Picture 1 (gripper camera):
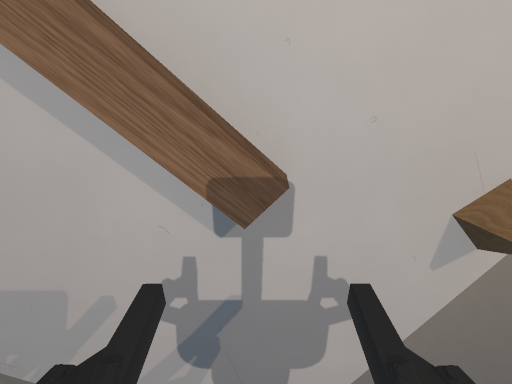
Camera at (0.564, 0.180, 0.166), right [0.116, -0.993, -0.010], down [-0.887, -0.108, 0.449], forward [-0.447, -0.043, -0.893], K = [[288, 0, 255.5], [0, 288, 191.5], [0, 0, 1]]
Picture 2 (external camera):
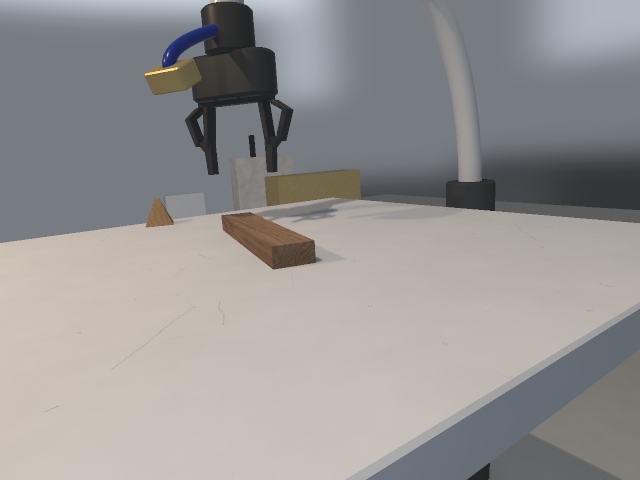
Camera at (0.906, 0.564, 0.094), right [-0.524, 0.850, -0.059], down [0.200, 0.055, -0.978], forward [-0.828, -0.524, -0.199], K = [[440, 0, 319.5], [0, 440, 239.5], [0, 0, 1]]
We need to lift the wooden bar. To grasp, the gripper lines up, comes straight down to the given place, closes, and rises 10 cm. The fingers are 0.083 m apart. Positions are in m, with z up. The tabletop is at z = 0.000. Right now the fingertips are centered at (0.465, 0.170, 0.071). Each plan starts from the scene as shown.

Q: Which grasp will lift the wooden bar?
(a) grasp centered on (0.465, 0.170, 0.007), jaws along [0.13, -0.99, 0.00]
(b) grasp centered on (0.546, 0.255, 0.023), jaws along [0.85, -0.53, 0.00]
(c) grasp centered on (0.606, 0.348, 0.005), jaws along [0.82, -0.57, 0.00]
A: (c)

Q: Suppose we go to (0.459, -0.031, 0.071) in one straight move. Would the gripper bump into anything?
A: No.

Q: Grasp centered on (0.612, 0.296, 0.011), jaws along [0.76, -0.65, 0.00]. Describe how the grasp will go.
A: A finger hits the wooden bar on the way in.

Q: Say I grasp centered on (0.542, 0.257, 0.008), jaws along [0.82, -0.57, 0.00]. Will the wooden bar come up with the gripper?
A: Yes.

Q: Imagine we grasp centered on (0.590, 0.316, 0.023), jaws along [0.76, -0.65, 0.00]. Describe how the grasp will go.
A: The fingers miss it, and close on air.
